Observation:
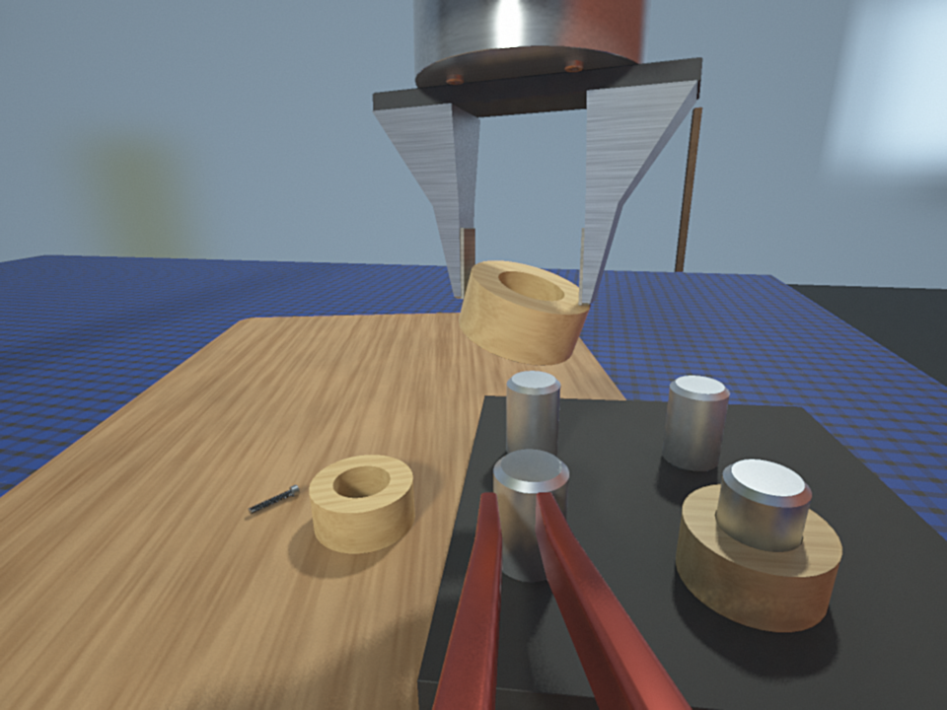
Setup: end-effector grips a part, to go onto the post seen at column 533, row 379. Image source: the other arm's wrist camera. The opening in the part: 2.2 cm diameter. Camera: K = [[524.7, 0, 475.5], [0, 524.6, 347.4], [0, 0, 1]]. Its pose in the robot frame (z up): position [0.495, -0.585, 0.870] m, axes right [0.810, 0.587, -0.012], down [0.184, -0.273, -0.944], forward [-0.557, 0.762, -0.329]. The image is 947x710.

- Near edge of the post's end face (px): (533, 387)
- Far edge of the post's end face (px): (533, 370)
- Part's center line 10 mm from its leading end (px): (524, 307)
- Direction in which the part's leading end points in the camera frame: [-0.24, 0.85, 0.46]
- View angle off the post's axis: 67°
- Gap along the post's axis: 26.9 mm
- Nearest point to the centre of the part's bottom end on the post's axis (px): (535, 313)
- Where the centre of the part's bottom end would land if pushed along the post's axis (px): (514, 407)
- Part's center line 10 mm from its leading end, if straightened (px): (516, 304)
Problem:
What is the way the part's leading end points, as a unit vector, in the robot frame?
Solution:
[-0.30, -0.03, -0.95]
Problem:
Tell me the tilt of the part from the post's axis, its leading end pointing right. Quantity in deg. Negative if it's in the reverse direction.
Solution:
-16
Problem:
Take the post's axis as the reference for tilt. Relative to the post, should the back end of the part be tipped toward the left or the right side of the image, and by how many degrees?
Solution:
Toward the left side, 16 degrees
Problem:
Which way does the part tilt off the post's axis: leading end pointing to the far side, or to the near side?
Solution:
Far side
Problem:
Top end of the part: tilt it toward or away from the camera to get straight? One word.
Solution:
away
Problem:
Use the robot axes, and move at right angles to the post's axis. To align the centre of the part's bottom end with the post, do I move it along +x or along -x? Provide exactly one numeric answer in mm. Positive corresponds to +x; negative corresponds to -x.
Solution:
-7.4
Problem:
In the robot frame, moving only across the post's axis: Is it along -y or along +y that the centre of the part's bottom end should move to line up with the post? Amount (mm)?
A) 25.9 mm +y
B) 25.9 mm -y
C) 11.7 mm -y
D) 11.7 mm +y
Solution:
A
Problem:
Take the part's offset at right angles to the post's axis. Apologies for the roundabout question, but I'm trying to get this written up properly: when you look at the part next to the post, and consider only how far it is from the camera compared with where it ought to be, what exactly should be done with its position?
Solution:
Move it farther from the camera
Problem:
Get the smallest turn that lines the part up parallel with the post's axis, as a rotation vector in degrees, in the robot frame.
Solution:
[2, -17, 0]
